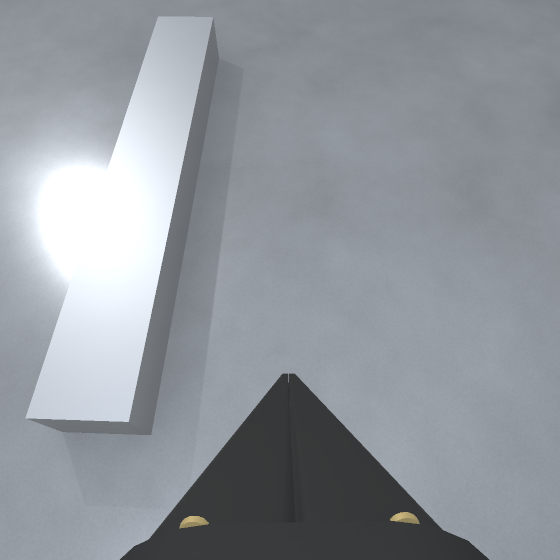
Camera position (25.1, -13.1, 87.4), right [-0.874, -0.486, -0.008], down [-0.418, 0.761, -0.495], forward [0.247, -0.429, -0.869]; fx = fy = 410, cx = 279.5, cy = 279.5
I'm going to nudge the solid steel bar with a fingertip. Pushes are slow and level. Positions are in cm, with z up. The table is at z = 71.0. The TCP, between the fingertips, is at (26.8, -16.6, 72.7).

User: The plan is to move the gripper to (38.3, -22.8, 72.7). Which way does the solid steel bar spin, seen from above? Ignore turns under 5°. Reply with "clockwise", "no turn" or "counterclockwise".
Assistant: clockwise
